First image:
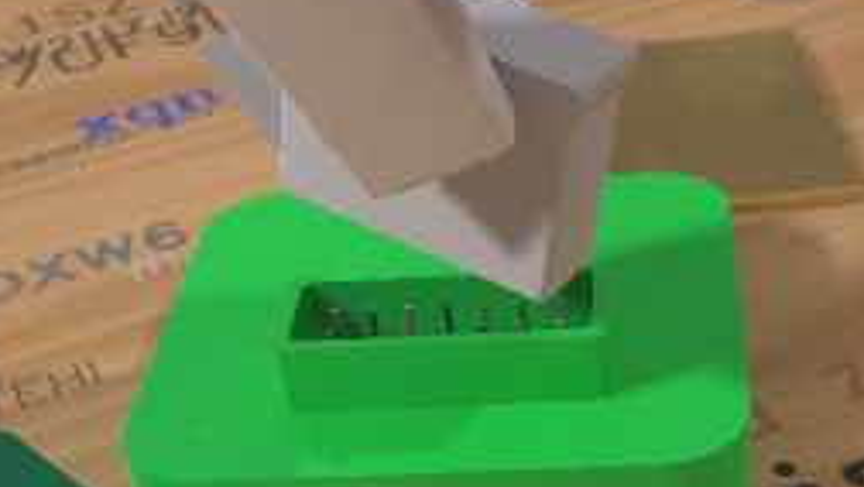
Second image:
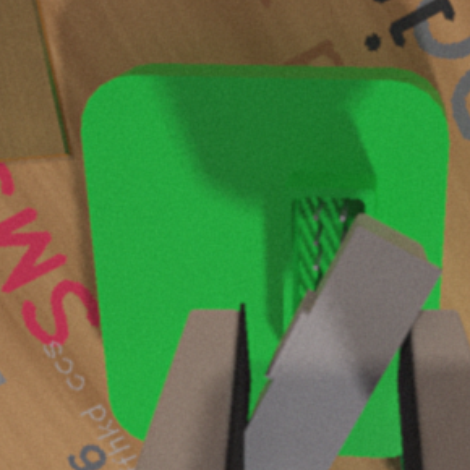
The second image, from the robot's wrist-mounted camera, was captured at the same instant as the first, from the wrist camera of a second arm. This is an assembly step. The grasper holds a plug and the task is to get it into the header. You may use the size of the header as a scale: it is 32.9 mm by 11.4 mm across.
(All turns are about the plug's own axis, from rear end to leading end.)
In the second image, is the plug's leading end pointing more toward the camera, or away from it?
away
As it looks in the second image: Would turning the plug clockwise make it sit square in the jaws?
no
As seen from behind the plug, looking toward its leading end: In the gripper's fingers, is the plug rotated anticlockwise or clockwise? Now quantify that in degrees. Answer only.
28.2 degrees clockwise
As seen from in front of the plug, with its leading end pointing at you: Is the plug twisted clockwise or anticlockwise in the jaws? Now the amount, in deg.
28.2 degrees anticlockwise
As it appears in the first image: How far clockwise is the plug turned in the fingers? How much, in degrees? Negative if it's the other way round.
28.2
